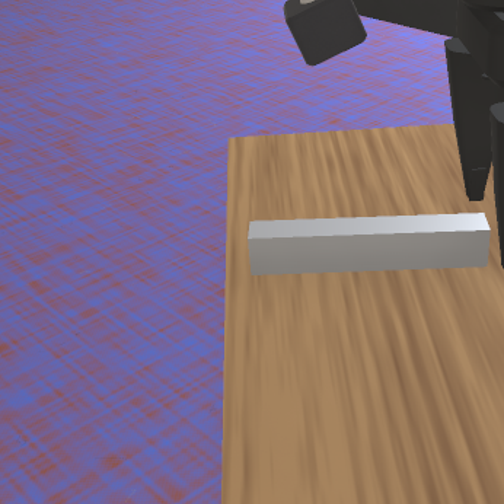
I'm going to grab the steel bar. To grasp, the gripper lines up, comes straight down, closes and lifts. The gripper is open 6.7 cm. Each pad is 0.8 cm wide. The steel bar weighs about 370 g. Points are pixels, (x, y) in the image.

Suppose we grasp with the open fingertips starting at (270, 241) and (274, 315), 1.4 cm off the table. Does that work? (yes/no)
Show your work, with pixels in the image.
Way in: a finger hits the steel bar at (262, 227).
Answer: no
